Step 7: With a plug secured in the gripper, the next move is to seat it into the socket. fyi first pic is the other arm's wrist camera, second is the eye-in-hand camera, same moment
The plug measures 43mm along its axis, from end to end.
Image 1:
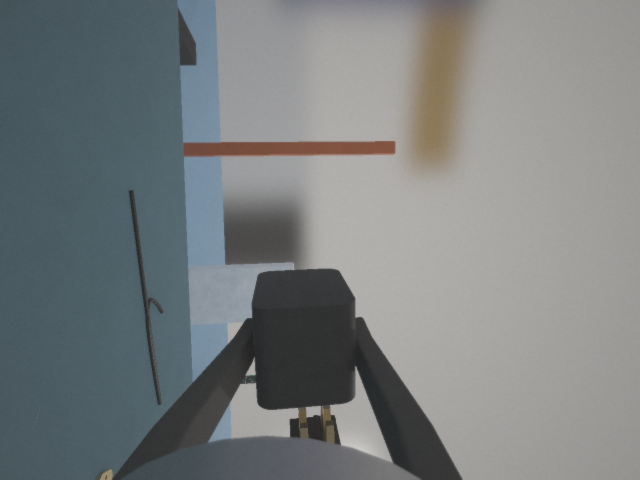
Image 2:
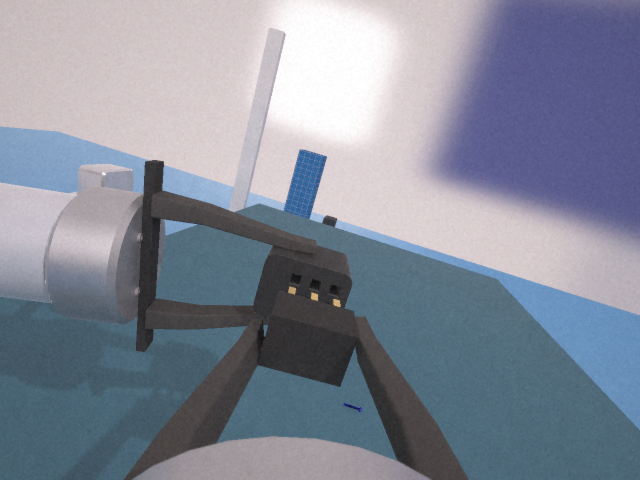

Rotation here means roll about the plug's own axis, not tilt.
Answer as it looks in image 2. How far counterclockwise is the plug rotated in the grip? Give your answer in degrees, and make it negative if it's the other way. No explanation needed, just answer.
-18.5
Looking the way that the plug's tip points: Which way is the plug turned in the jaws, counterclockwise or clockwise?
Clockwise
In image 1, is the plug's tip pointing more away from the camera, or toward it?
Toward
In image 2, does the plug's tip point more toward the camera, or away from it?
Away
